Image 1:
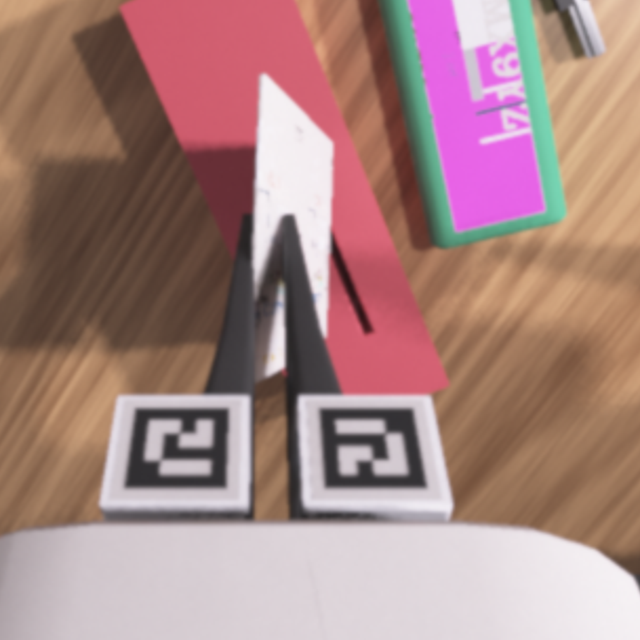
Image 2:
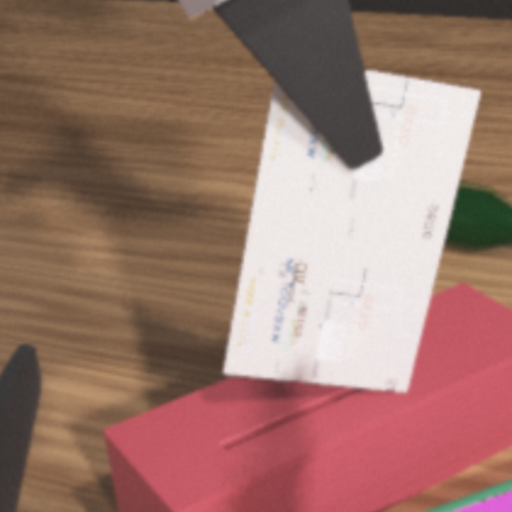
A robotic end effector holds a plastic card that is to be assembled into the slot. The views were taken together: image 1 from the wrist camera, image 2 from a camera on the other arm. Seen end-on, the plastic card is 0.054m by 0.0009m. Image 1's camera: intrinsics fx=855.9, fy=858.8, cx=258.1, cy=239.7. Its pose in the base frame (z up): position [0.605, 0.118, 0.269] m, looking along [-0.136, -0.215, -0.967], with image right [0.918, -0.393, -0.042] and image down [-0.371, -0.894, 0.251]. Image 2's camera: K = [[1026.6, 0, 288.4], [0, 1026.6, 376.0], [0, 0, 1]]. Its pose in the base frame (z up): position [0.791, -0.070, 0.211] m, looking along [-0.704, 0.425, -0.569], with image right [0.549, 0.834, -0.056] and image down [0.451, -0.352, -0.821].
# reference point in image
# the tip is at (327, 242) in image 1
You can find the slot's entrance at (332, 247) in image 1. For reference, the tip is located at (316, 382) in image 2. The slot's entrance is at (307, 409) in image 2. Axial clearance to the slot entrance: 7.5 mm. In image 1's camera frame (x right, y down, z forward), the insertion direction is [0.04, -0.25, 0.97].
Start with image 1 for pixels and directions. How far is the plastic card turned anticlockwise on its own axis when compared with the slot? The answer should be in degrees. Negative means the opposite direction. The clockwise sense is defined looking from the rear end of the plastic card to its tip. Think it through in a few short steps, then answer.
Across its tip, its midline runs from (324, 337) to (331, 148)
Matched to the slot, that would run from (361, 331) to (294, 155)
So it's rolled about 23° clockwise
=> -23
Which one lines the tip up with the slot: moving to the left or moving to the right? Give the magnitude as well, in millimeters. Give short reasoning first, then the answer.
Tip at (327, 242), slot at (332, 247)
Gap along the axis ≈ 7.5 mm
Pushed straight in, it lands at (326, 235)
Its miss has a component of 5.8 px to the left
Scale that way ≈ 3.57 px/mm
Offset = 5.8 / 3.57 = 1.6 mm
=> Right, 1.6 mm
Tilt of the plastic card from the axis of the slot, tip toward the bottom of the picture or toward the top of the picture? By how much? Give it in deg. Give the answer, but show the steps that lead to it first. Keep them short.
Tip at (327, 242)
50 mm back along its center line: (293, 236)
If it were straight, that would be at (336, 301)
The difference has a component of 61.3 px toward the top of the picture
At about 4.48 px/mm, that's 61.3 / 4.48 = 13.7 mm
Its rear end leans asin(13.7 / 50) = 16° that way, so its tip points toward the bottom of the picture
=> Down, 16 degrees
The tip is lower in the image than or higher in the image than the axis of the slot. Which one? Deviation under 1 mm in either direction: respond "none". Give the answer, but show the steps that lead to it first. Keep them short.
Tip at (327, 242), slot at (332, 247)
Gap along the axis ≈ 7.5 mm
Pushed straight in, it lands at (326, 235)
Its miss has a component of 11.6 px toward the top of the picture
Scale that way ≈ 3.46 px/mm
Offset = 11.6 / 3.46 = 3.4 mm
=> Higher
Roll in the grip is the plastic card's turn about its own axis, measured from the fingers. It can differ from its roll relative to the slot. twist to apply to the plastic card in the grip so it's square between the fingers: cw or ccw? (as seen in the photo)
ccw
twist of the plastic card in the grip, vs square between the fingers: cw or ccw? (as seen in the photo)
cw
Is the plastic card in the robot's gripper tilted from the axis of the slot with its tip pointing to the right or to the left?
Right
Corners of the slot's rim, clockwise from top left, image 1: (288, 157), (299, 153), (373, 332), (363, 336)
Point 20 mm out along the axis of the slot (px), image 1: (335, 267)
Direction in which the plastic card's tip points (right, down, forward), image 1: [0.22, 0.03, 0.97]
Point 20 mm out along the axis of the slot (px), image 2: (304, 350)
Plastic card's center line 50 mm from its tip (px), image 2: (353, 211)
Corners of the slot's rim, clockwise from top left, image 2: (220, 443), (382, 372), (388, 377), (225, 449)
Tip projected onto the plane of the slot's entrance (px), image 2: (317, 404)
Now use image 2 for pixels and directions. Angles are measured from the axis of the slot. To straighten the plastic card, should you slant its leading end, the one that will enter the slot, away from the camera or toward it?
away
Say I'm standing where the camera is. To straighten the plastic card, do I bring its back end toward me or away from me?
Toward
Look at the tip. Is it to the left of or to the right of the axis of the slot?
Right
